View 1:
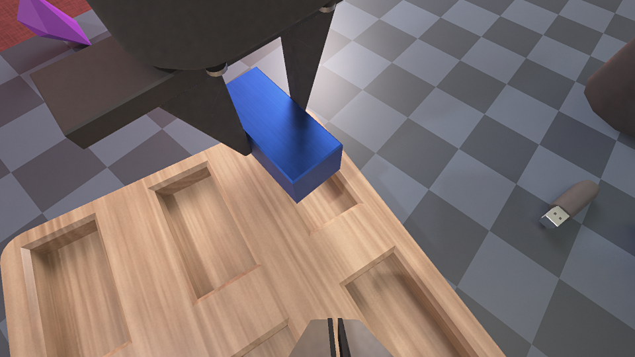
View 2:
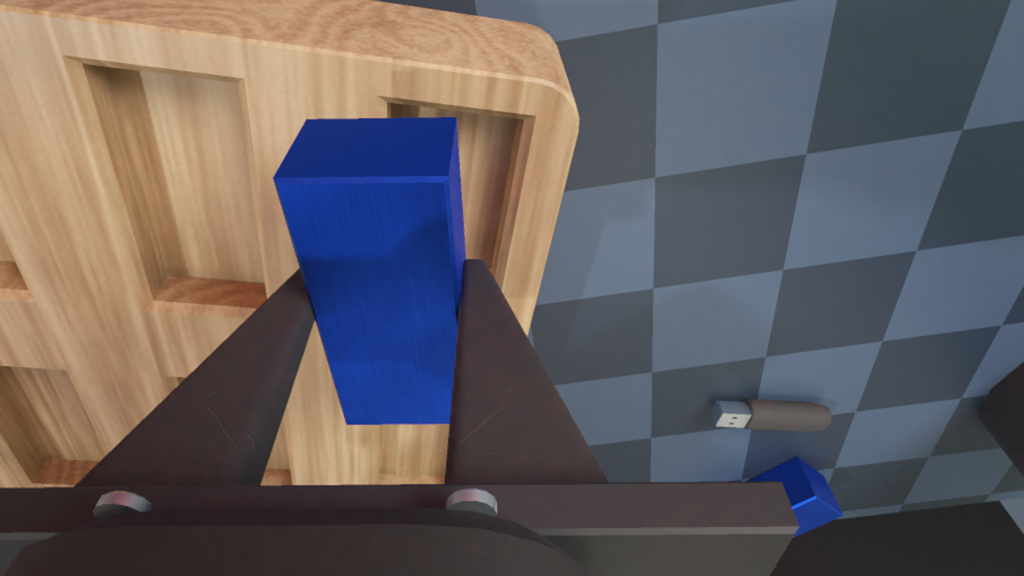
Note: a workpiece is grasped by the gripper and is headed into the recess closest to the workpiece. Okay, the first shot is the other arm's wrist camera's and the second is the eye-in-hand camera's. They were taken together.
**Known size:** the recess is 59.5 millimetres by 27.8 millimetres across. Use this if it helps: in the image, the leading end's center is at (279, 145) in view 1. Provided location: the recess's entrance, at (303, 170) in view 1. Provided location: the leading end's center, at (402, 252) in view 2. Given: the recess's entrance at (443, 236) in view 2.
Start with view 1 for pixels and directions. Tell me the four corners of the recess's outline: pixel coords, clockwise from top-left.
(254, 141), (298, 121), (358, 202), (310, 230)
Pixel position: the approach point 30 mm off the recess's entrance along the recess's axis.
(302, 136)
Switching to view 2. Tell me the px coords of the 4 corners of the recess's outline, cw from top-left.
(386, 106), (524, 123), (485, 331), (380, 323)
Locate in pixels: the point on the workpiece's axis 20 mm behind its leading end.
(388, 321)
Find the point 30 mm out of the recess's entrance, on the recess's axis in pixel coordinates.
(438, 325)
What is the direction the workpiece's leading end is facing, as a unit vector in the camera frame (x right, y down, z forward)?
[0.00, -0.65, 0.76]
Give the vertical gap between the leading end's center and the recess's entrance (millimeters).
18.6 mm
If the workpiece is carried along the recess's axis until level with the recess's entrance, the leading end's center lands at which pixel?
(409, 201)
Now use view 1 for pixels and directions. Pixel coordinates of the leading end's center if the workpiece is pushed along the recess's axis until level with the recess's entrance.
(282, 165)
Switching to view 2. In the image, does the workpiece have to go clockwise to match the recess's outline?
Yes.
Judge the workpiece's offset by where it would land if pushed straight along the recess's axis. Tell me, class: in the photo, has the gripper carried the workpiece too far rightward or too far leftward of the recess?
It has carried it too far leftward.
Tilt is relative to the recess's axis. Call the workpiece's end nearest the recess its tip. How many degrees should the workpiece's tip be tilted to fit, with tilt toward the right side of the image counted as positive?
-3°
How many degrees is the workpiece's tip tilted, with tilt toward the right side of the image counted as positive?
3°
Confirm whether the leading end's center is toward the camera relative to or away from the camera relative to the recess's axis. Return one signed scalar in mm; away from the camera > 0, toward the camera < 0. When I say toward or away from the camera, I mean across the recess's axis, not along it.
-8.3
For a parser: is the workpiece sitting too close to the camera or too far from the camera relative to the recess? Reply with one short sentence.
It is too close to the camera.
